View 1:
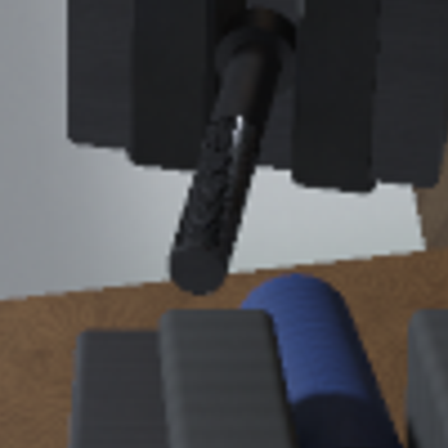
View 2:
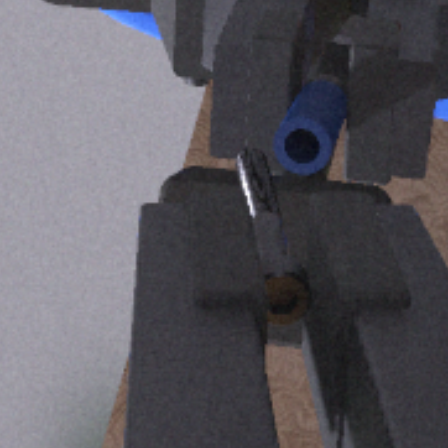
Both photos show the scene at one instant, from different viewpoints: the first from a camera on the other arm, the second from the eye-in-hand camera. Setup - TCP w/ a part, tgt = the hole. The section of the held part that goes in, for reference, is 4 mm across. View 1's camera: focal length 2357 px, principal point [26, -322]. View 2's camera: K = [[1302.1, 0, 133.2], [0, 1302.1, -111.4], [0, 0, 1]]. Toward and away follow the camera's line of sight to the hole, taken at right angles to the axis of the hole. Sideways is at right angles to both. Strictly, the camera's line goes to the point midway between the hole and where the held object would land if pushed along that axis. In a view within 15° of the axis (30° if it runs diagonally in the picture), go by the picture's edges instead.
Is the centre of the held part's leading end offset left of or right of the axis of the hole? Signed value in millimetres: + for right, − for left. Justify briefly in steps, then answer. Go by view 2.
Tip at [251, 161], hole at [302, 146]
Gap along the axis ≈ 6.8 mm
Pushed straight in, it lands at [261, 146]
Its miss has a component of 36.0 px left
Scale that way ≈ 8.08 px/mm
Offset = 36.0 / 8.08 = 4.5 mm
=> -4.5
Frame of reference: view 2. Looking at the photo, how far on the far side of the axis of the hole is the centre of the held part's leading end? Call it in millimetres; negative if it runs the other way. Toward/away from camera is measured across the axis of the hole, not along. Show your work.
Tip at [251, 161], hole at [302, 146]
Gap along the axis ≈ 6.8 mm
Pushed straight in, it lands at [261, 146]
Its miss has a component of 20.6 px away from the camera
Scale that way ≈ 7.55 px/mm
Offset = 20.6 / 7.55 = 2.7 mm
=> 2.7
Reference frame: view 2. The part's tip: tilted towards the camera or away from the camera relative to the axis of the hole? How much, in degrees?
Towards, 1°
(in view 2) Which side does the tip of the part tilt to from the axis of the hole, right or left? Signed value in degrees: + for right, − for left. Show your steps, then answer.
Tip at [251, 161]
30 mm back along its center line: [280, 298]
If it were straight, that would be at [197, 251]
The difference has a component of 96.3 px right
At about 10.28 px/mm, that's 96.3 / 10.28 = 9.4 mm
Its tail end leans asin(9.4 / 30) = 18° that way, so its tip points left
=> -18
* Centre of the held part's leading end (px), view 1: [196, 270]
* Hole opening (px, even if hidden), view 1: [293, 328]
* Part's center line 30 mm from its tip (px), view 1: [261, 44]
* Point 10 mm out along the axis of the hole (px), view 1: [268, 254]
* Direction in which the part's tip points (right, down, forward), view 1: [-0.23, 0.34, -0.91]
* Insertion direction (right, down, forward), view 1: [0.05, 0.22, -0.98]
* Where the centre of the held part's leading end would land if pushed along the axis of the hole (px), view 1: [210, 321]
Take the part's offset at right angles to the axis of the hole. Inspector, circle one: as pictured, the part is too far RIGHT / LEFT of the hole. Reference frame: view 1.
Left
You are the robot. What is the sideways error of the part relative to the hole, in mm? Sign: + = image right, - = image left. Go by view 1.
-4.8 mm
